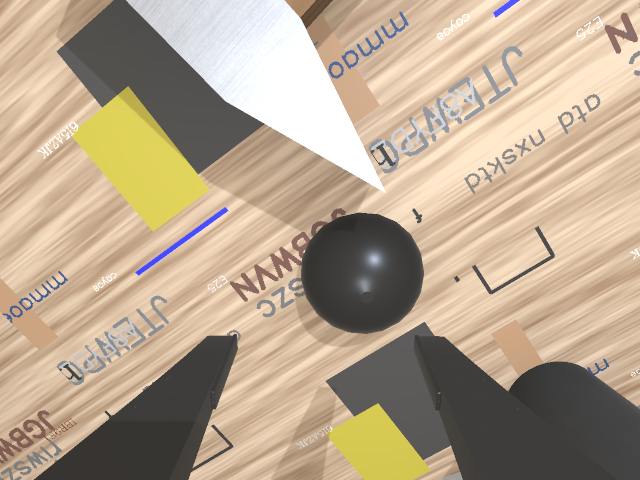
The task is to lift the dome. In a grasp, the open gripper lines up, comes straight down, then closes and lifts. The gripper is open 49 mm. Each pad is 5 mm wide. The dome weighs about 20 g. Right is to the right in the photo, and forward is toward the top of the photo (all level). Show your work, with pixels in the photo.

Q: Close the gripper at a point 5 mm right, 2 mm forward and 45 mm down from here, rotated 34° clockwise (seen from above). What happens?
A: Open fingertips: [284, 240] and [391, 307]
Their height above the table: 14 mm
Way in: a finger hits the dome at [397, 311].
Answer: A finger hits the dome on the way in.
